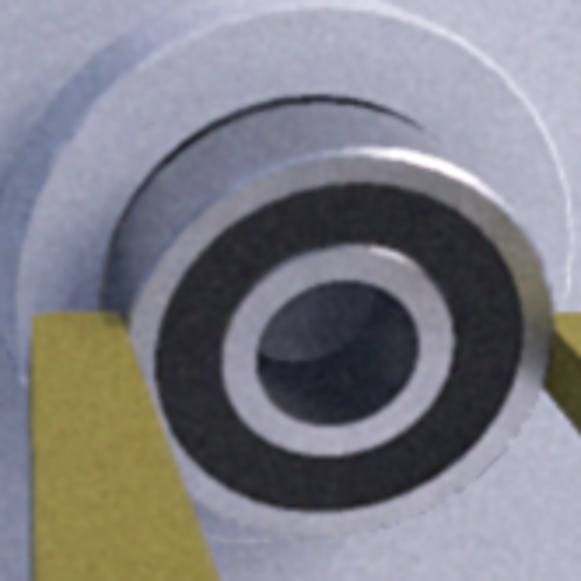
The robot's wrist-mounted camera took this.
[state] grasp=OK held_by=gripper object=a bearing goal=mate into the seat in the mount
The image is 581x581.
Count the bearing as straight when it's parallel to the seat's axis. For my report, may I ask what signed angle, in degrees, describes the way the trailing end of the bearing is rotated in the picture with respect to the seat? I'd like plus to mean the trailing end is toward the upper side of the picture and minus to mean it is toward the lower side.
-4°
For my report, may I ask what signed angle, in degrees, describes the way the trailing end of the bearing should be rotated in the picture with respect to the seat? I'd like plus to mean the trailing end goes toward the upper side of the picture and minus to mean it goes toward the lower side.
+4°
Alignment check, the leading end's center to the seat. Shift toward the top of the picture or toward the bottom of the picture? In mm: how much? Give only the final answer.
0 mm
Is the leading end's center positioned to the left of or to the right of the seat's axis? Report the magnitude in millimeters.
0 mm
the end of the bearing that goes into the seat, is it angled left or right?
right
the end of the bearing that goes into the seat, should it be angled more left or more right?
left
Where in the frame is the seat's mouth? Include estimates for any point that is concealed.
(293, 289)
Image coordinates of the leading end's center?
(300, 293)
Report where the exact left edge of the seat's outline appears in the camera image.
(98, 293)
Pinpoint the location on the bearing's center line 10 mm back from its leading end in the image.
(334, 351)
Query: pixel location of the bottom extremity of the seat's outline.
(275, 469)
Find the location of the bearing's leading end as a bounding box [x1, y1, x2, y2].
[104, 105, 501, 465]
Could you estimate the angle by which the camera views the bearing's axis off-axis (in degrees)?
26°
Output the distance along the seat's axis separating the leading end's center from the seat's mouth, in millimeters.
2 mm
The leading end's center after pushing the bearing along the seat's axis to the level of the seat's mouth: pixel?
(293, 286)
